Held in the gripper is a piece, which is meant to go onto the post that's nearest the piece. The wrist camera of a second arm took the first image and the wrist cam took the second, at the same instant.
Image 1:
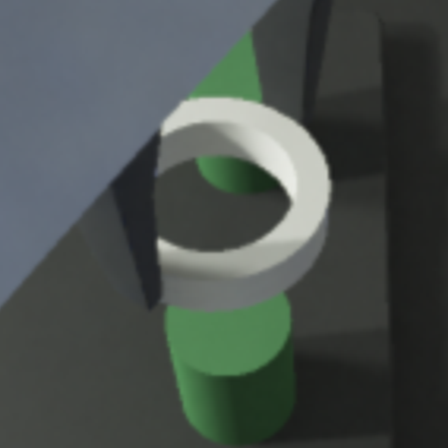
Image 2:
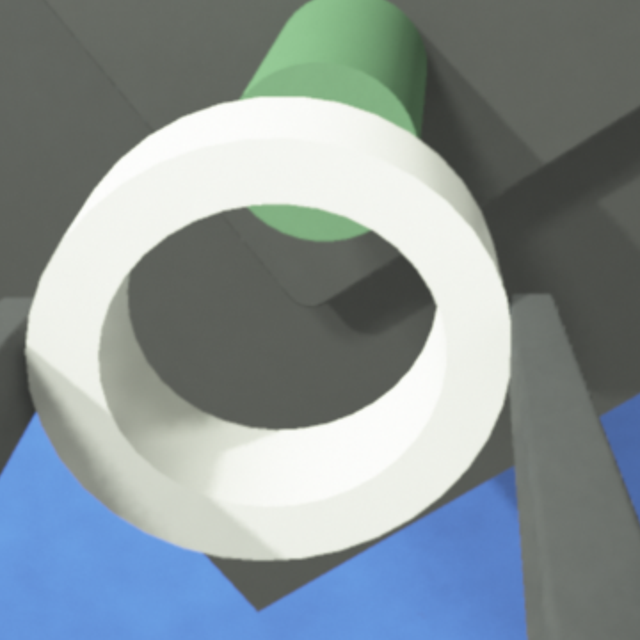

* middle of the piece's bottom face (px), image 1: [214, 217]
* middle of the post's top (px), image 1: [227, 319]
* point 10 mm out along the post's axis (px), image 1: [224, 292]
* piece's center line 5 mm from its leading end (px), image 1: [213, 199]
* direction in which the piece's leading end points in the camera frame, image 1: [0.01, 0.54, 0.84]
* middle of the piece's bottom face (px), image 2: [285, 297]
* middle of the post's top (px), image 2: [321, 153]
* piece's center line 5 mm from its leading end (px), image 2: [280, 332]
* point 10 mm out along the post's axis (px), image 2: [308, 192]
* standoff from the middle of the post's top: 0.0317 m
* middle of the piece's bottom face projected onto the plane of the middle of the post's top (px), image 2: [332, 145]
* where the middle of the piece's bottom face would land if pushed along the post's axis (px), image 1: [227, 310]
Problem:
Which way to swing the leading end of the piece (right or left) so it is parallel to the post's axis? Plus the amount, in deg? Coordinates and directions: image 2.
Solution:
right, 4°
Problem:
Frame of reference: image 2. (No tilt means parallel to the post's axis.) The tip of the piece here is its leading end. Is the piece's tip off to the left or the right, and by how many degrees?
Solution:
The left, 4°
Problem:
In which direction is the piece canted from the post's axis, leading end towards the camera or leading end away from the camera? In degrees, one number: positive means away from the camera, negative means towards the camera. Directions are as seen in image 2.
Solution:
+3
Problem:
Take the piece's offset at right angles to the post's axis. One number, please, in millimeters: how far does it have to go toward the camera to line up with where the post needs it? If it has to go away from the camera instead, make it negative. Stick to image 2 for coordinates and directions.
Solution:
-1.4 mm
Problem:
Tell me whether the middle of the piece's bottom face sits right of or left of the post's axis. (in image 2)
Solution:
right
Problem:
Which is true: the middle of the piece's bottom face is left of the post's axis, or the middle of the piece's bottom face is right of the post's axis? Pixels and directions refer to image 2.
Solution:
right
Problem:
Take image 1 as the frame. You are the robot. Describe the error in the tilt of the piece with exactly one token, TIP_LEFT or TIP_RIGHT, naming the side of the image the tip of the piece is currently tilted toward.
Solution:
TIP_LEFT
